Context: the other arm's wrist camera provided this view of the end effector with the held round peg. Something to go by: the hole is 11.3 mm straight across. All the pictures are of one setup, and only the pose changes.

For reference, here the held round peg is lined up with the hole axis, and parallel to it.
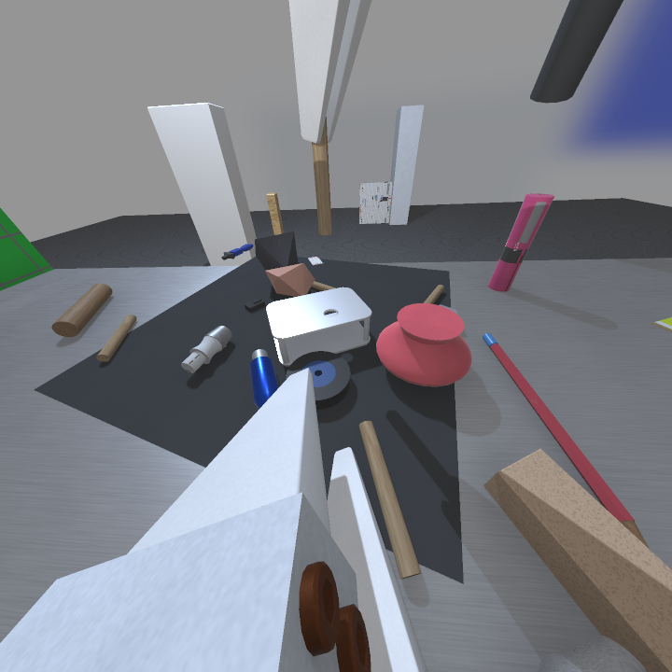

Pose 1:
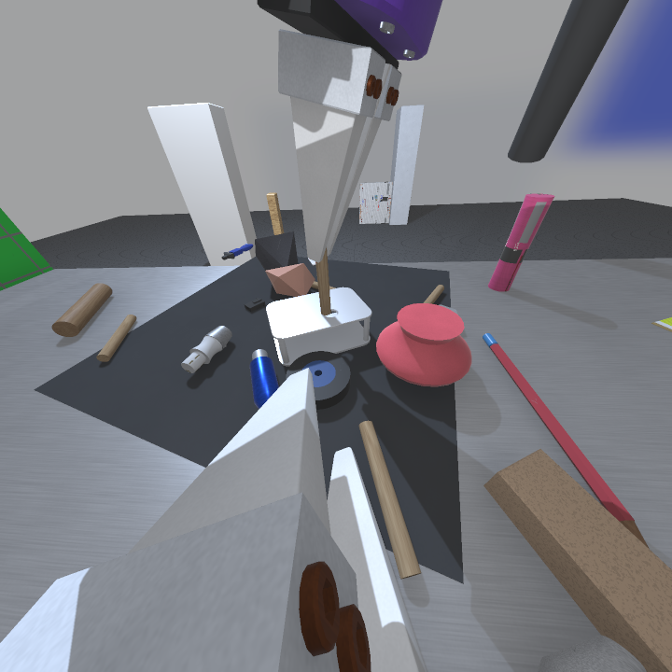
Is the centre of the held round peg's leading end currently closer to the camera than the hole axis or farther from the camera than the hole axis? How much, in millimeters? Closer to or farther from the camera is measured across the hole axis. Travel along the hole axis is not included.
0.0 mm

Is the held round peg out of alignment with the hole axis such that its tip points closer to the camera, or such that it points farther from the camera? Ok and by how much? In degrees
1° farther

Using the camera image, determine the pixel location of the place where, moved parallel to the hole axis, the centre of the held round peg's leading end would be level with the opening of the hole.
(326, 313)

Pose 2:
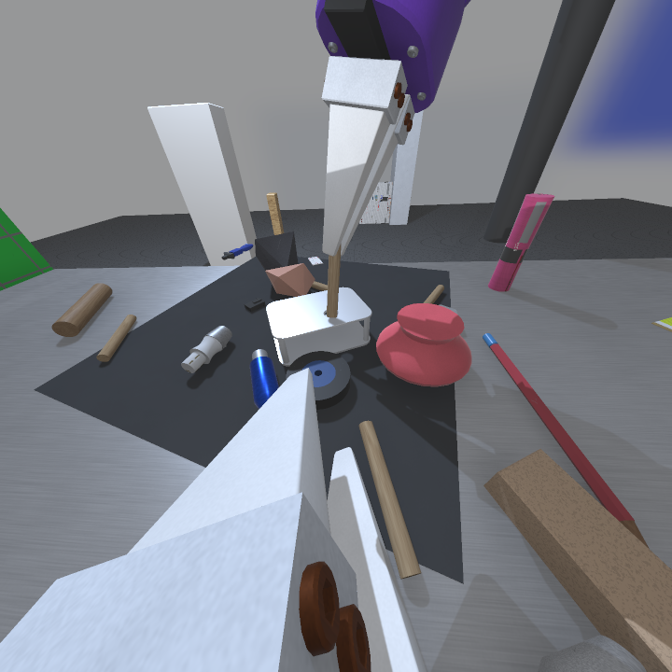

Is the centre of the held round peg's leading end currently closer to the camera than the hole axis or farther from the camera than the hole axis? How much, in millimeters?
9.1 mm closer

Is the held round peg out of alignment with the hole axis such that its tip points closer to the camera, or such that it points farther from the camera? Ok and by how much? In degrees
19° closer

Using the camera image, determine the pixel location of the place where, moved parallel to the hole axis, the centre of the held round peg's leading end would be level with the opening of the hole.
(332, 319)

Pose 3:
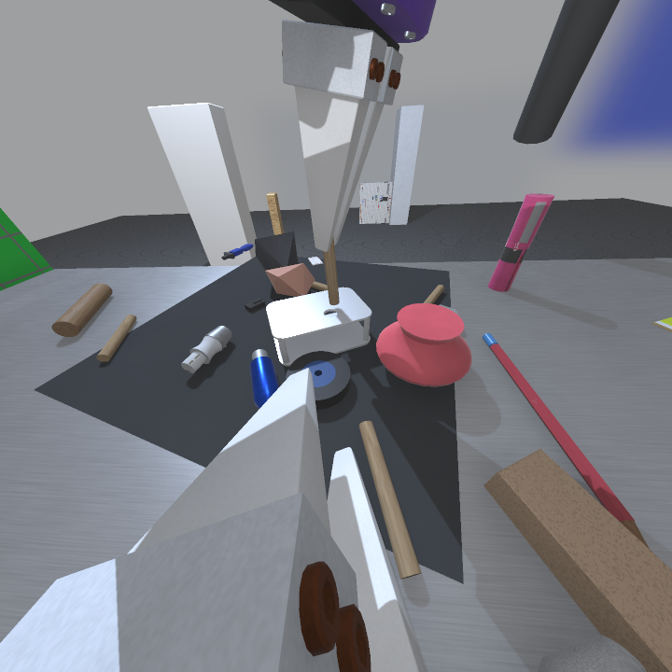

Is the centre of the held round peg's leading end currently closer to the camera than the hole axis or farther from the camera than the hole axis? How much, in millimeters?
7.2 mm farther

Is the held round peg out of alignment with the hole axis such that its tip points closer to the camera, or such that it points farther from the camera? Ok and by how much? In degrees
1° farther

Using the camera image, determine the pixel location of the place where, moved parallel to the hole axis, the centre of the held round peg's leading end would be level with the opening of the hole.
(334, 308)

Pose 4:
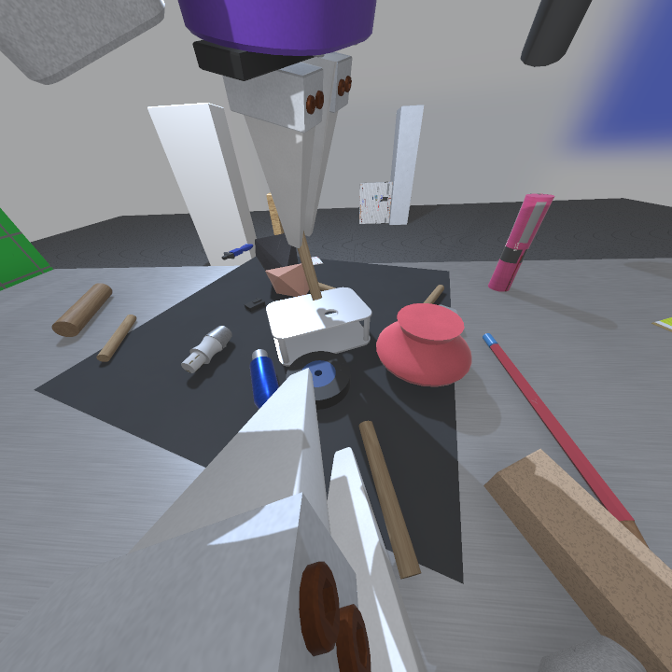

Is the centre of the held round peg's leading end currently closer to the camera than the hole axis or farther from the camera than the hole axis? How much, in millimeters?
11.2 mm farther

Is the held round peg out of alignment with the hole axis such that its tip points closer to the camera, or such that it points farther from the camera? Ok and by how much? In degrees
17° closer

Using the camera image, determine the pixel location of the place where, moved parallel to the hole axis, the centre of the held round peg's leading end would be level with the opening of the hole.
(318, 306)

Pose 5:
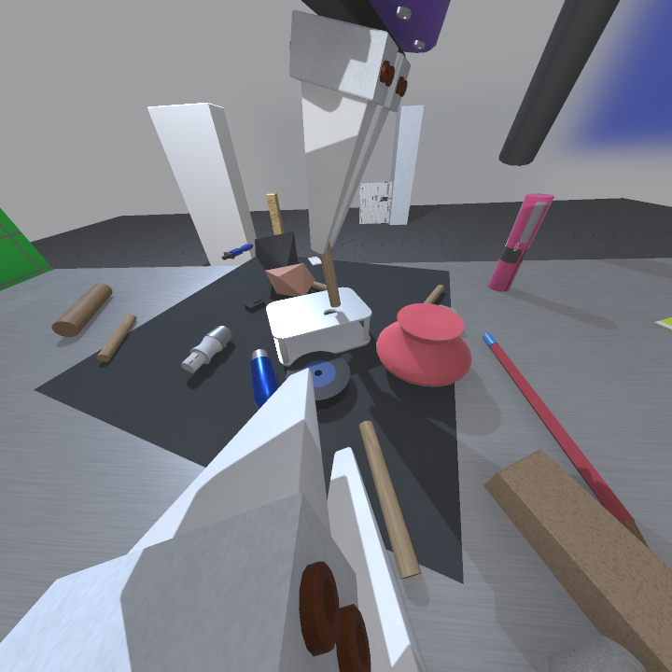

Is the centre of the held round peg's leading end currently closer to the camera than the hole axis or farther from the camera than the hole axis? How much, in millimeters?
2.8 mm farther

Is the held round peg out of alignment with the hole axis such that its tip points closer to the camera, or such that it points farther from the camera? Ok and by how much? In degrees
0°

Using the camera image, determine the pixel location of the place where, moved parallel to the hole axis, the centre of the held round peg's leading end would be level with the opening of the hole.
(335, 310)
